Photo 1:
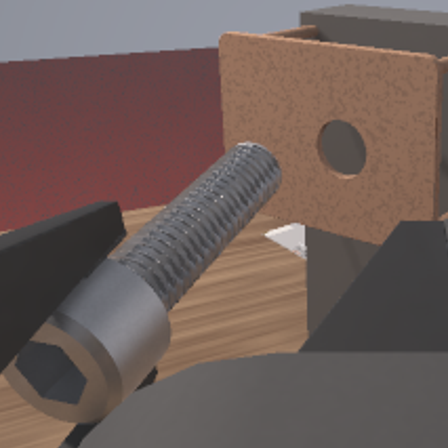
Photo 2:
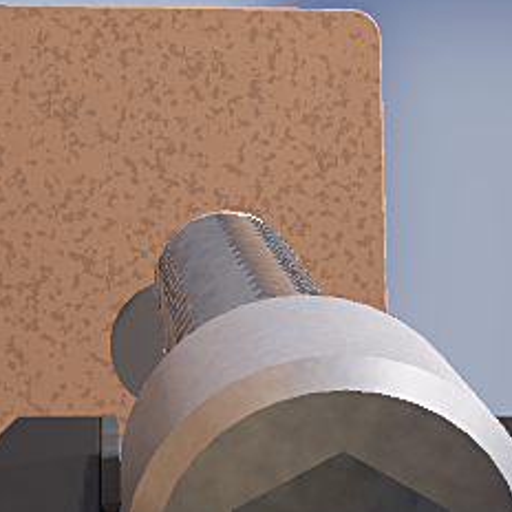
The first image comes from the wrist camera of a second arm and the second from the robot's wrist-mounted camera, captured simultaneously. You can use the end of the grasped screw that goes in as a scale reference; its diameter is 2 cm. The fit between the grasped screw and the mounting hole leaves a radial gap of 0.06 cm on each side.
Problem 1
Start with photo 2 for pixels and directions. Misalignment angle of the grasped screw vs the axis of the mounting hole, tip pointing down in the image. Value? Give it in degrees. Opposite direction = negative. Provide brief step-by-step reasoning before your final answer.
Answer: Tip at (224, 278)
50 mm back along its center line: (266, 386)
If it were straight, that would be at (336, 264)
The difference has a component of 122.0 px down in the image
At about 9.75 px/mm, that's 122.0 / 9.75 = 12.5 mm
Its rear end leans asin(12.5 / 50) = 14° that way, so its tip points up in the image
Answer: -14

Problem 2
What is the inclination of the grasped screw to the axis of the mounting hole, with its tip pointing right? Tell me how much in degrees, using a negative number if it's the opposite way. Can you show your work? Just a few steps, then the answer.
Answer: Tip at (224, 278)
50 mm back along its center line: (266, 386)
If it were straight, that would be at (336, 264)
The difference has a component of 64.5 px left
At about 9.45 px/mm, that's 64.5 / 9.45 = 6.8 mm
Its rear end leans asin(6.8 / 50) = 8° that way, so its tip points right
Answer: 8

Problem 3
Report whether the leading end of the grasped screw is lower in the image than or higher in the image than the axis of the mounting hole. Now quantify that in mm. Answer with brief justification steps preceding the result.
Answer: Tip at (224, 278), mounting hole at (174, 345)
Gap along the axis ≈ 33.5 mm
Pushed straight in, it lands at (176, 284)
Its miss has a component of 60.8 px up in the image
Scale that way ≈ 6.18 px/mm
Offset = 60.8 / 6.18 = 9.8 mm
Answer: higher, 9.8 mm

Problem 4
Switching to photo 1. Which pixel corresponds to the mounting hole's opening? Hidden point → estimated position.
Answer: (341, 149)

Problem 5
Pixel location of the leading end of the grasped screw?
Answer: (254, 169)

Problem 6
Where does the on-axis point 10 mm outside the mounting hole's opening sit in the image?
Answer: (324, 156)

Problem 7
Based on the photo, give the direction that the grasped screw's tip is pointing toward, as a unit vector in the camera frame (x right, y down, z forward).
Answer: [0.28, -0.42, 0.87]

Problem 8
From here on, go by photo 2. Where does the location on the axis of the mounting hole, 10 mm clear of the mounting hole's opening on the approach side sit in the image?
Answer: (186, 346)

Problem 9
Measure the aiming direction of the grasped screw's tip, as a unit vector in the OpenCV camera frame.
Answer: [0.00, -0.22, 0.98]

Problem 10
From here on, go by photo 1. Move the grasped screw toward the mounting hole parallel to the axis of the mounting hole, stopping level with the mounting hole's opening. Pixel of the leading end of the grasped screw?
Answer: (318, 143)

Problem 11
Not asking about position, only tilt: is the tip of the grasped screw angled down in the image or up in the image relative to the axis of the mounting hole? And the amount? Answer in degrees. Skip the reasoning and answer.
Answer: up, 14°

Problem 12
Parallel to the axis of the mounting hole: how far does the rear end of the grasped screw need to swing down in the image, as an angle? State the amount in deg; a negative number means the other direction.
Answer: -14
